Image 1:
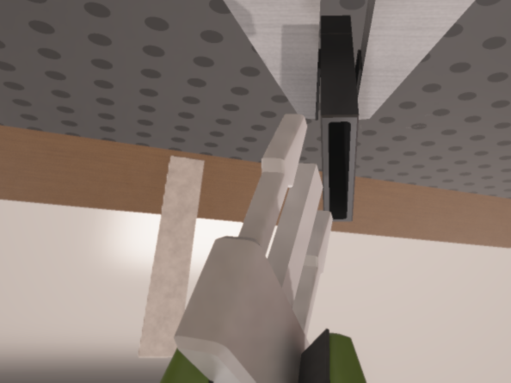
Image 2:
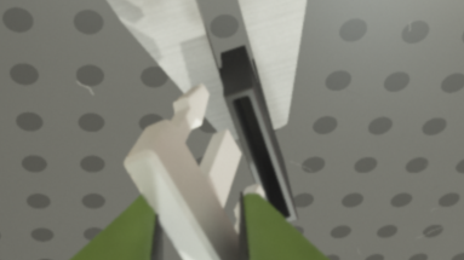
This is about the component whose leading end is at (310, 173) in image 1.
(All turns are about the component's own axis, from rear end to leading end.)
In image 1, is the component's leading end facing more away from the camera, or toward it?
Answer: away

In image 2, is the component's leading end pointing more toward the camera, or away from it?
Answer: away

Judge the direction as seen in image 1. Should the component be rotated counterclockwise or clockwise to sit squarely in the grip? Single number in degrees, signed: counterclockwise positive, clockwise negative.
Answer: -29

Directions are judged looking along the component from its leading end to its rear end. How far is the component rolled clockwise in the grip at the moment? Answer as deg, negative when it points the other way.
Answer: 29
